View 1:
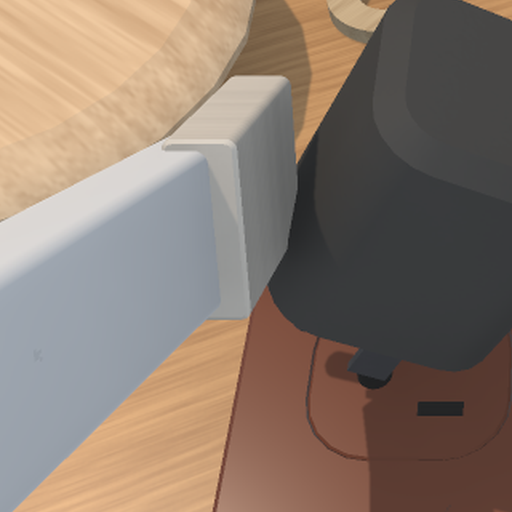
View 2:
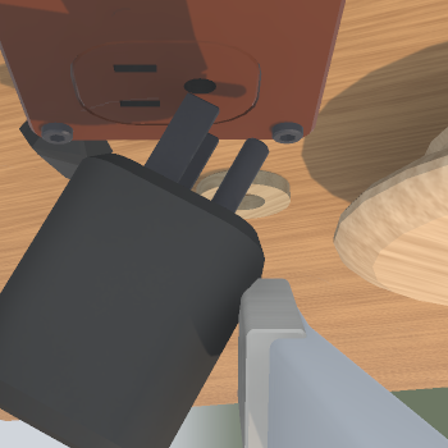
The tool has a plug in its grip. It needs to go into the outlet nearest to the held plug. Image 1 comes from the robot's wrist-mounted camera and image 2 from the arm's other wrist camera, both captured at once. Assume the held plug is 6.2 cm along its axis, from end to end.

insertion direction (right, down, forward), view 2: [0.00, -0.97, 0.25]
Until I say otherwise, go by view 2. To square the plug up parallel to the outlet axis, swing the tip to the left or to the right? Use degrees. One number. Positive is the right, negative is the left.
-29
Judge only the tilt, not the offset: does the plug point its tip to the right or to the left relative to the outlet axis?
right
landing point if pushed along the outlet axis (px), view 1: [345, 350]
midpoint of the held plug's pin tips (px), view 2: [229, 129]
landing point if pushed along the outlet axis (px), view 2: [229, 97]
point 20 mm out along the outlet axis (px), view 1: [398, 305]
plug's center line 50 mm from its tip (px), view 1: [474, 148]
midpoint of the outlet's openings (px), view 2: [166, 86]
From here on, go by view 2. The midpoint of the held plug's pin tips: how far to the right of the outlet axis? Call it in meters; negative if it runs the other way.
0.0112
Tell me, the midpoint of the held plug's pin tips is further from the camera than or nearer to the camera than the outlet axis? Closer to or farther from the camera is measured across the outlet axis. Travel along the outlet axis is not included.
further
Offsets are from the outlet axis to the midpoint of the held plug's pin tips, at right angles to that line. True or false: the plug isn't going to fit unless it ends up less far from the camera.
True
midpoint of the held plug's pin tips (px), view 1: [339, 330]
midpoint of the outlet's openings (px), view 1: [411, 373]
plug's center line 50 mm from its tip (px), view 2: [89, 370]
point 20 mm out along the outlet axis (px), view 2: [165, 192]
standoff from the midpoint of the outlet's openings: 0.0062 m
